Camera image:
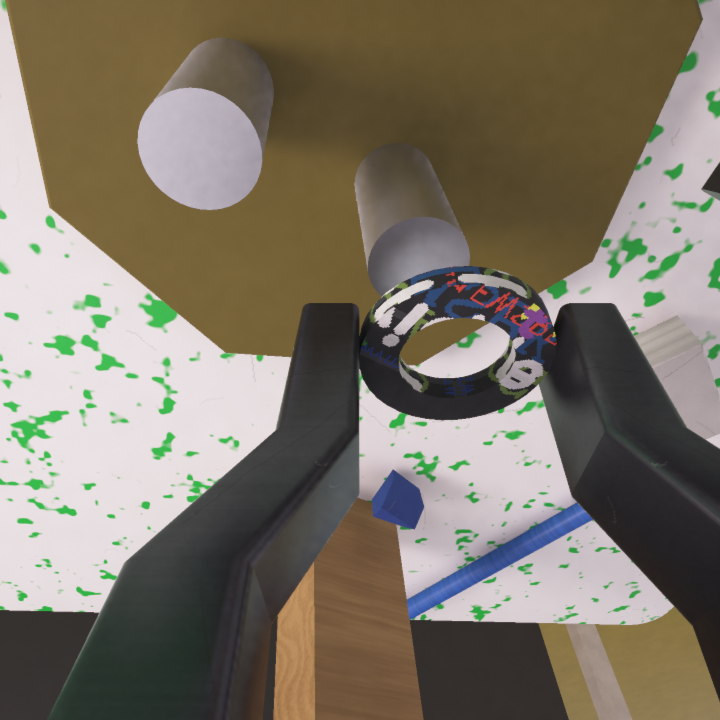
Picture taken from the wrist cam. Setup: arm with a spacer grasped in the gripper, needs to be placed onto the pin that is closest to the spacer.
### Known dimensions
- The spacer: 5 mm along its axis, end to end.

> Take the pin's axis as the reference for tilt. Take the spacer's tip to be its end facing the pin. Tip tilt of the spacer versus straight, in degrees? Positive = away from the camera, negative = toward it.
-5°
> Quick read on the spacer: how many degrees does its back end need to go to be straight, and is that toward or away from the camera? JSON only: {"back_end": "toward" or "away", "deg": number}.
{"back_end": "toward", "deg": 5}
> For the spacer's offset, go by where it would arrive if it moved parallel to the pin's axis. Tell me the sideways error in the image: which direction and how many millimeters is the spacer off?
Right, 2 mm
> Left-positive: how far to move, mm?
2 mm
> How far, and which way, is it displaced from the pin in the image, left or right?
2 mm right
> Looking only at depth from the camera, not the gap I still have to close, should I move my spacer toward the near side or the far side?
Toward the near side.
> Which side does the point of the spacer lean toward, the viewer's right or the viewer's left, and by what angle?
The viewer's right, 6°
